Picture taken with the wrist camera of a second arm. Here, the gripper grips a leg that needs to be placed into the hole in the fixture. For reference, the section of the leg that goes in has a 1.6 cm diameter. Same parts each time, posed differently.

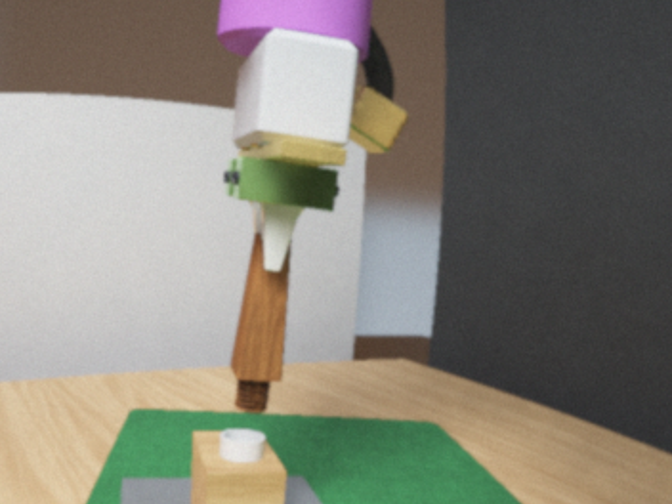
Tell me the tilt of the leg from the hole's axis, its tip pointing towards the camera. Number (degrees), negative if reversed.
-5
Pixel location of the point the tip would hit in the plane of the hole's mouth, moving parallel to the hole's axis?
(248, 434)
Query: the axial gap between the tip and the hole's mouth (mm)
13.0

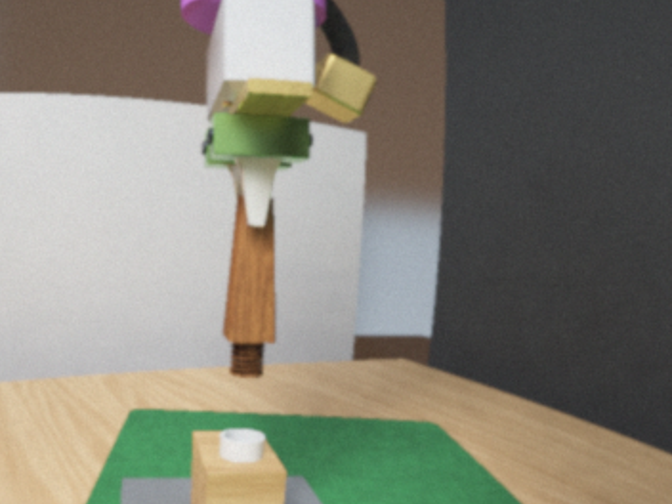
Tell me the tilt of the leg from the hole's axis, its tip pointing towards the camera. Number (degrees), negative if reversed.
-2
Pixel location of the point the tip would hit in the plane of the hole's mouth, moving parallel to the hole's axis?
(242, 435)
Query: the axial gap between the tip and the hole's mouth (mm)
29.2

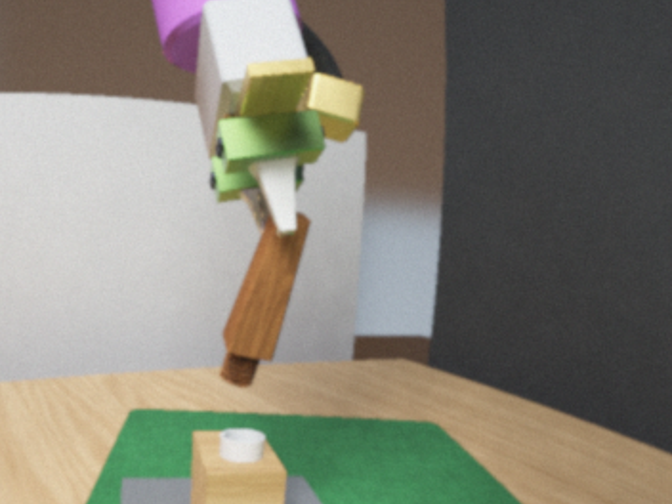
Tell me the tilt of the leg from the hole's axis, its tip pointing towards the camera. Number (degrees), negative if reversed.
-14
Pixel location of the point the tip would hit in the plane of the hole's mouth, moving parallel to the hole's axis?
(232, 435)
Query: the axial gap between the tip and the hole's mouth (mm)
26.9

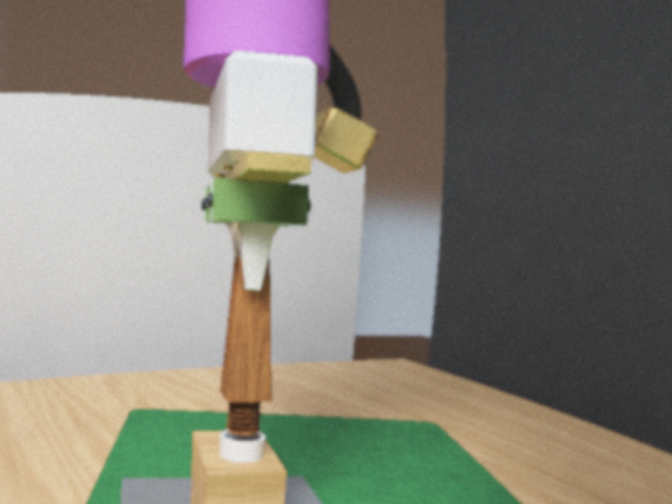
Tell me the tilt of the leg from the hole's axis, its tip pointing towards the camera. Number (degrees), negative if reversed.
0
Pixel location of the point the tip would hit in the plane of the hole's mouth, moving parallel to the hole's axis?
(242, 435)
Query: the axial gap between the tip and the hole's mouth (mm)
2.6

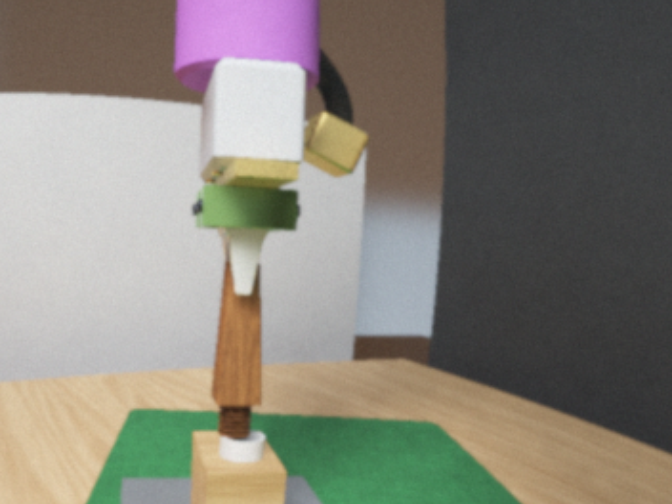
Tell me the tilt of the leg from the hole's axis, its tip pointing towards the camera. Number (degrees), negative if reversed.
0
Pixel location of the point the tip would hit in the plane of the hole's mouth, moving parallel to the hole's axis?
(233, 434)
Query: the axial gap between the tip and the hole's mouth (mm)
0.2

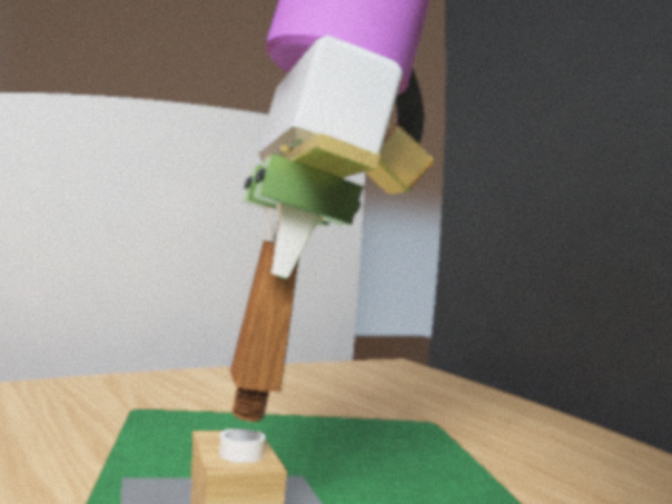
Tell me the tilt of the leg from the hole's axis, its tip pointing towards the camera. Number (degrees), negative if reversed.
-7
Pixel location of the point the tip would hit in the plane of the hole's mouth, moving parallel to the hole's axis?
(246, 435)
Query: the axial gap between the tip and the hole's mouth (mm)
10.2

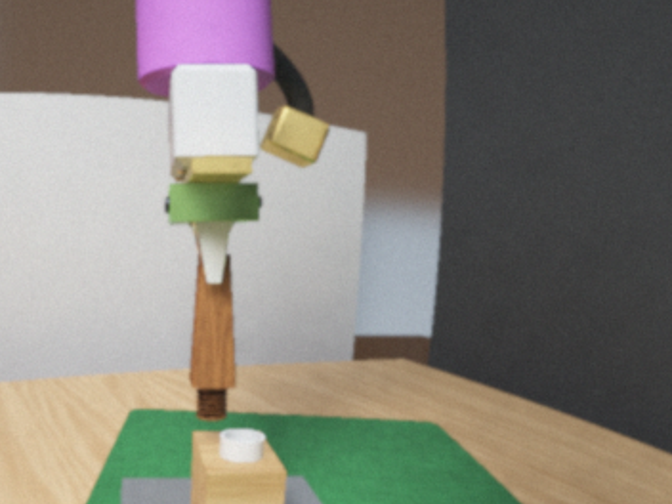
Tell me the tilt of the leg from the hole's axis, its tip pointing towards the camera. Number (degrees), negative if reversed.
0
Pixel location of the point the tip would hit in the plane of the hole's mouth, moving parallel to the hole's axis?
(211, 422)
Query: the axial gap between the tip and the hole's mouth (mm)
3.0

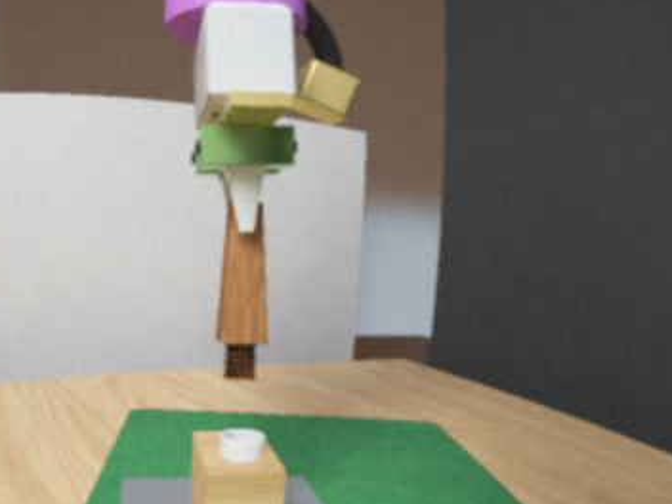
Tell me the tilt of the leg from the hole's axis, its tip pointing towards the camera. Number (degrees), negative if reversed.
6
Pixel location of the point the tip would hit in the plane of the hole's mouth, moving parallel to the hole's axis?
(236, 436)
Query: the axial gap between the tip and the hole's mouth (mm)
26.9
